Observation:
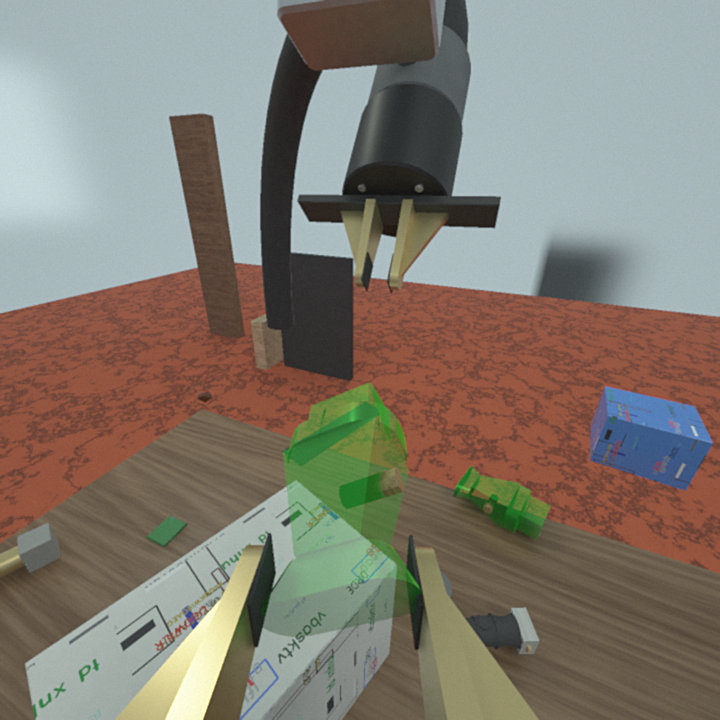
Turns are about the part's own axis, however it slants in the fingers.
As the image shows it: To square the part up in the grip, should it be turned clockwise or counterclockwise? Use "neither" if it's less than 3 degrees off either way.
Clockwise
